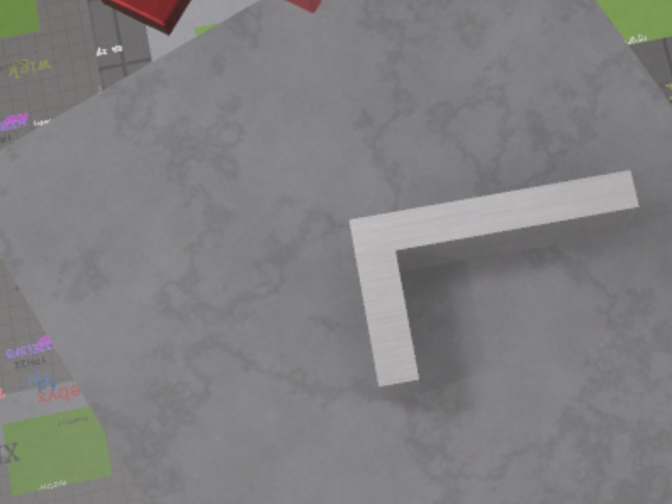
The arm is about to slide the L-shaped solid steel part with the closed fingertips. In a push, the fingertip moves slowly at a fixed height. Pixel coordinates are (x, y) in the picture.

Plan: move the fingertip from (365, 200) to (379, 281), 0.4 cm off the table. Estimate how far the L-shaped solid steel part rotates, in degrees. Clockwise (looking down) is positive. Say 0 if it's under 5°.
-20
